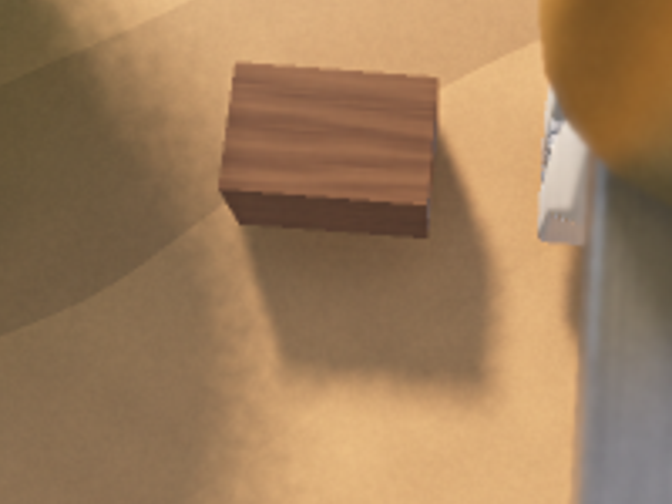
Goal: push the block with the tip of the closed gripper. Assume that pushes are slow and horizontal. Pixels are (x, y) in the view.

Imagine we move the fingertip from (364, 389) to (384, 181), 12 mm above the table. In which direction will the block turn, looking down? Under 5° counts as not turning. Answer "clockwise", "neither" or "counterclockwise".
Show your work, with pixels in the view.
In the view, it goes mostly up.
The center of mass is at (334, 153). Projected to the push's height, it's at (333, 146).
The push's line passes right of the center of mass.
Pushing up, right of the center of mass, turns it counterclockwise.
Answer: counterclockwise
